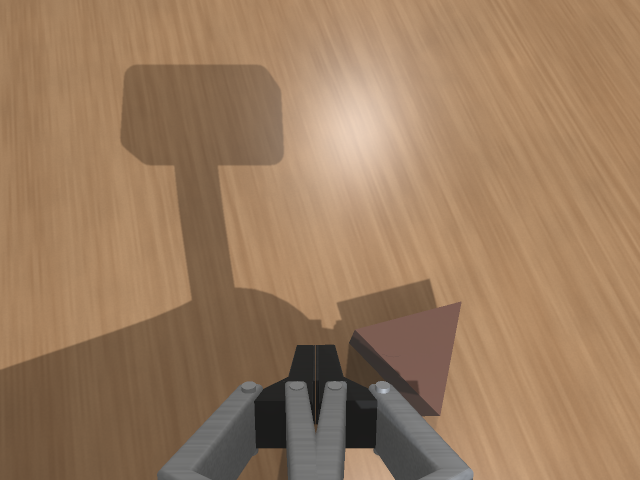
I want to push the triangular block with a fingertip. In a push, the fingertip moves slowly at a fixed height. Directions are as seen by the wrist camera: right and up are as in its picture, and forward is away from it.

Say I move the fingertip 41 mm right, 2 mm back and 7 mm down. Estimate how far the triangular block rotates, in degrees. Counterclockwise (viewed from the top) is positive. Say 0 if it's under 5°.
19

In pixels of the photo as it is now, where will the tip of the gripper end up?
(421, 384)

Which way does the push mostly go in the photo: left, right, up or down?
right

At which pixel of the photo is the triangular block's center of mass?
(410, 352)
